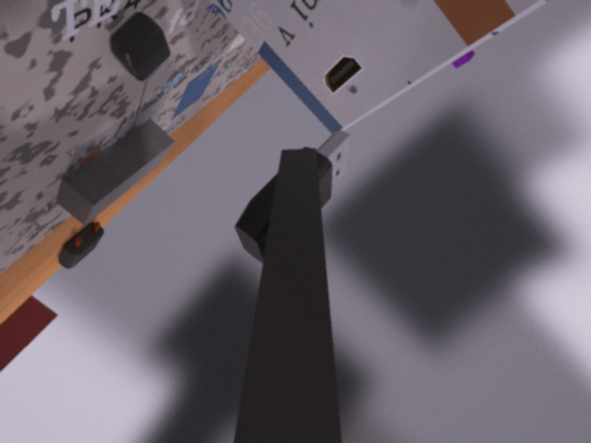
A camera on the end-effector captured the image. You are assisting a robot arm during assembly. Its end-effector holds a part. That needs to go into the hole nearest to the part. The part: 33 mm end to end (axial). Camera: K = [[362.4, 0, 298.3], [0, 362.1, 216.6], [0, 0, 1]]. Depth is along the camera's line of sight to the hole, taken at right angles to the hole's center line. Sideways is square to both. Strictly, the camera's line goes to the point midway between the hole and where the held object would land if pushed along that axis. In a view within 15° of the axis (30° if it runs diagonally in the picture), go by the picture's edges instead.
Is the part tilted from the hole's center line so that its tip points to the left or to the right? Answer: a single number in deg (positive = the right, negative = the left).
3

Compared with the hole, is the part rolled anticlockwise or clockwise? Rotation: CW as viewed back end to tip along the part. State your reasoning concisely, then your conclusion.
Across its tip, its midline runs from (333, 145) to (348, 153)
Matched to the hole, that would run from (335, 142) to (346, 156)
So it's rolled about 35° anticlockwise
Answer: anticlockwise
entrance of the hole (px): (340, 73)
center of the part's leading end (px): (341, 149)
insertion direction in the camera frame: [0.60, -0.72, 0.35]
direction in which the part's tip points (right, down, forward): [0.63, -0.69, 0.36]
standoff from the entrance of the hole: 16.7 mm
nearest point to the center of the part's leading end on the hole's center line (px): (302, 113)
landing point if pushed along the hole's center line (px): (376, 108)
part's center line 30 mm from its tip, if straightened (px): (264, 239)
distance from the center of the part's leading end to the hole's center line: 12.9 mm
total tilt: 3°
